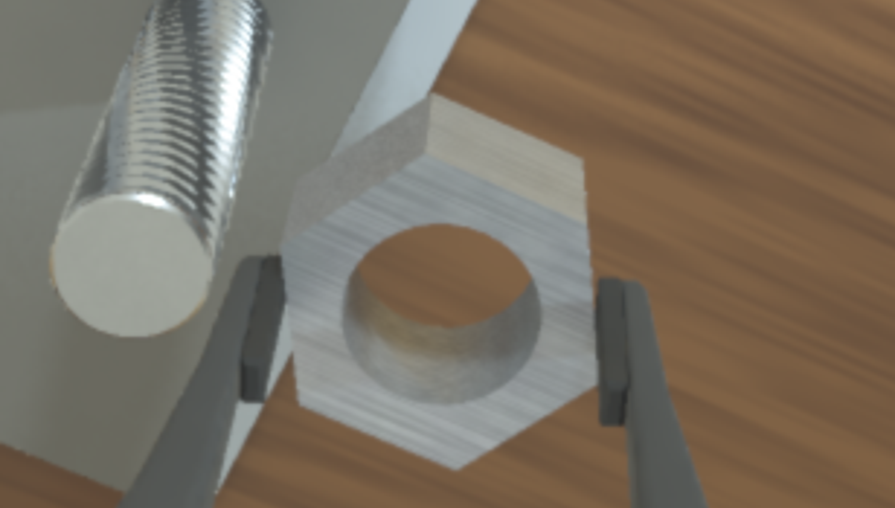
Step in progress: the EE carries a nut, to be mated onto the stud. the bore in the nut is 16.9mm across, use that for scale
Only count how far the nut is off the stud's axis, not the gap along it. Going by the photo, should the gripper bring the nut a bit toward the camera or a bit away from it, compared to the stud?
A bit away from the camera, 11.9 mm.
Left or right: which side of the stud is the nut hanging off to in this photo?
right
